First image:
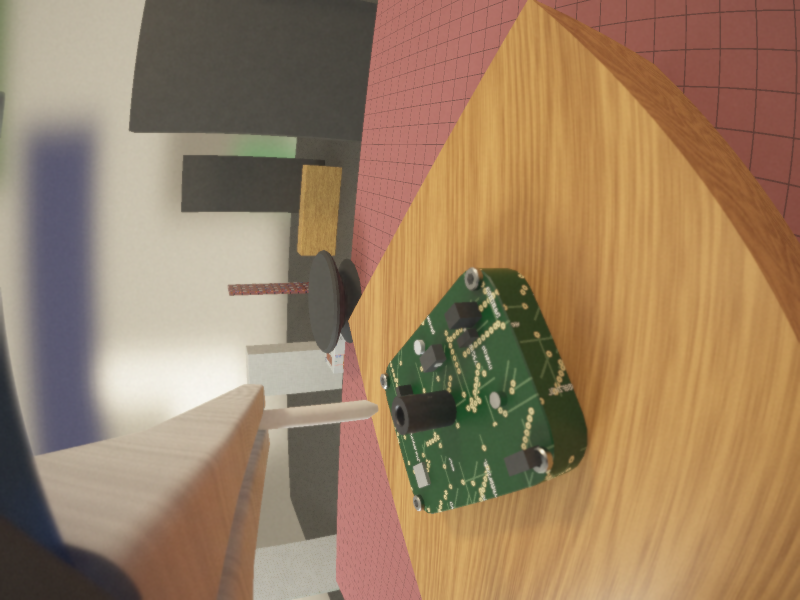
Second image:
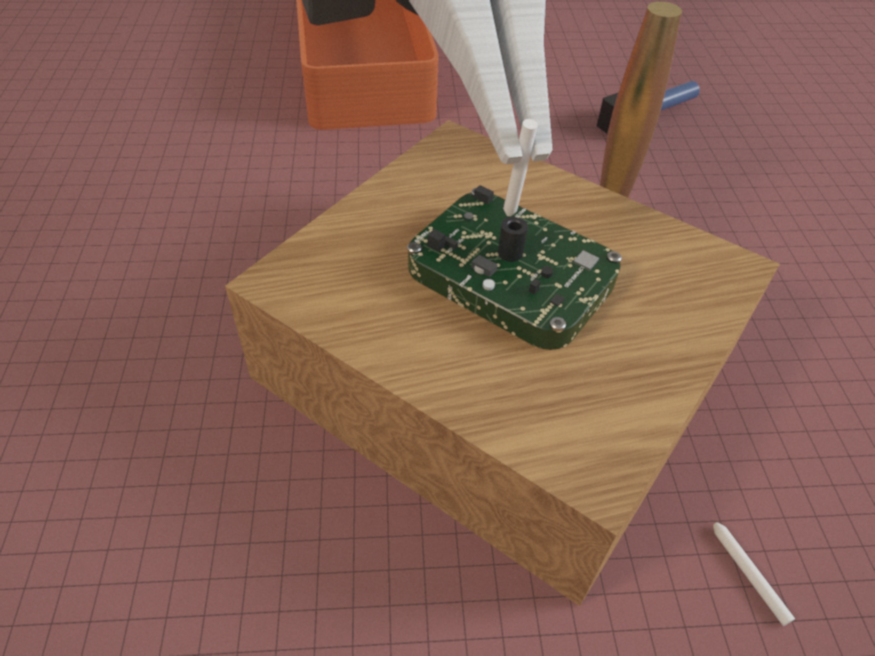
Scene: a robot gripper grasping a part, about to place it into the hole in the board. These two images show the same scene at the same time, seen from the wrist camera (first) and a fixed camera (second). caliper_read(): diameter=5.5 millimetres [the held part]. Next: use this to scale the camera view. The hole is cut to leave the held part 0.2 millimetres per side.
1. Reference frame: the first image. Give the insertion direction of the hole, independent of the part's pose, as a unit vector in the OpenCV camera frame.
[0.90, -0.03, 0.44]

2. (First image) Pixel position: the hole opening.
(399, 416)

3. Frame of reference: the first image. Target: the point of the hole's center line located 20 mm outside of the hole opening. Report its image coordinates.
(334, 426)

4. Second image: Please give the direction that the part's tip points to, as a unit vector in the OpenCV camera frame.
[-0.08, 0.58, 0.81]

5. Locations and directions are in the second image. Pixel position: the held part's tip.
(509, 214)

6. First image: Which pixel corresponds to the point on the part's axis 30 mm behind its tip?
(272, 419)

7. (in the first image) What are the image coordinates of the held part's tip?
(377, 408)

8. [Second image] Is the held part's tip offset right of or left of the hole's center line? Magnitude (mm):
Left, 3.0 mm

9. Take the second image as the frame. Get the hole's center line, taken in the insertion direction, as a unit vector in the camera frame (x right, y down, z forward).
[-0.03, 0.66, 0.75]

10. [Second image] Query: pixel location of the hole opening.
(514, 225)

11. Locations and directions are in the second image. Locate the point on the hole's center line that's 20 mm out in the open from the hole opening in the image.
(520, 187)

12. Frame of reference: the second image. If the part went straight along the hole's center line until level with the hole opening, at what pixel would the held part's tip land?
(507, 227)

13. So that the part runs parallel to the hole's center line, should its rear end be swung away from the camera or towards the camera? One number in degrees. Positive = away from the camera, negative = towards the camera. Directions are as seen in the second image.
+5

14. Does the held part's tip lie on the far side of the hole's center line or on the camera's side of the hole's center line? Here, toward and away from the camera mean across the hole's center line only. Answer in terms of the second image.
Camera's side

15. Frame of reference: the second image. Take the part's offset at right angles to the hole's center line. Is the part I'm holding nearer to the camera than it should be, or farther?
It's nearer than it should be.

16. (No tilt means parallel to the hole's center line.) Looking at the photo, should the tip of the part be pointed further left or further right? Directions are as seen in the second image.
It should be pointed further right.

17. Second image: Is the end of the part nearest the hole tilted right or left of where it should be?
left

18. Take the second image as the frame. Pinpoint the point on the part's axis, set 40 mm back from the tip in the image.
(527, 138)

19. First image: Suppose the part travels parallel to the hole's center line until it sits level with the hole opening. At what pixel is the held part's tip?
(399, 404)

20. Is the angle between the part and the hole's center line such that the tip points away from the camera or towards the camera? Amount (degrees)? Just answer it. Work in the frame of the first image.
Towards, 6°
